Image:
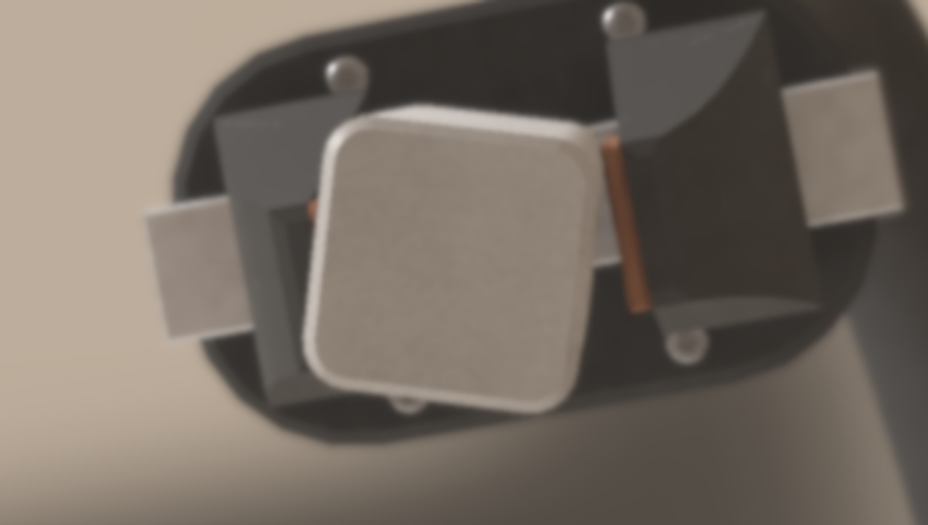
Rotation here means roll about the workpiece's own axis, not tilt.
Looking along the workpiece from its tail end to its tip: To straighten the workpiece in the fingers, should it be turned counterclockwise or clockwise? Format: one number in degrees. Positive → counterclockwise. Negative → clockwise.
-18
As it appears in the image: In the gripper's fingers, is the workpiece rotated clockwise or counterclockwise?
clockwise
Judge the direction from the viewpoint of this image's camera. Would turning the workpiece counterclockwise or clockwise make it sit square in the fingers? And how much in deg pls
counterclockwise, 18°
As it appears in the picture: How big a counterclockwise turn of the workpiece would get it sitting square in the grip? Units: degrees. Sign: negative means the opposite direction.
18
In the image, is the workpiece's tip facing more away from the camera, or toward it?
toward
